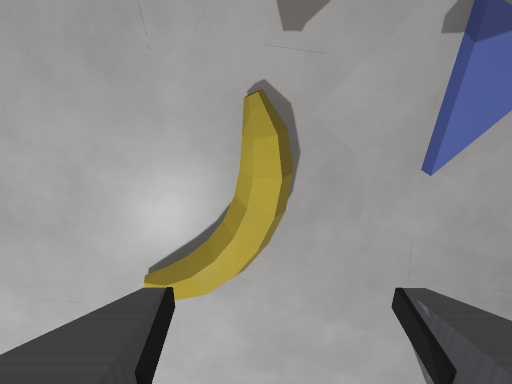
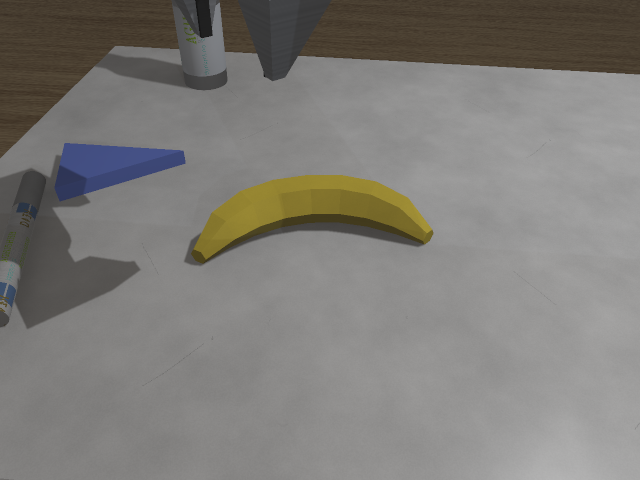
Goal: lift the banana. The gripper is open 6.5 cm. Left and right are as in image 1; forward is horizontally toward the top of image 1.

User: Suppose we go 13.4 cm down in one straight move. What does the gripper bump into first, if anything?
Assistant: The table
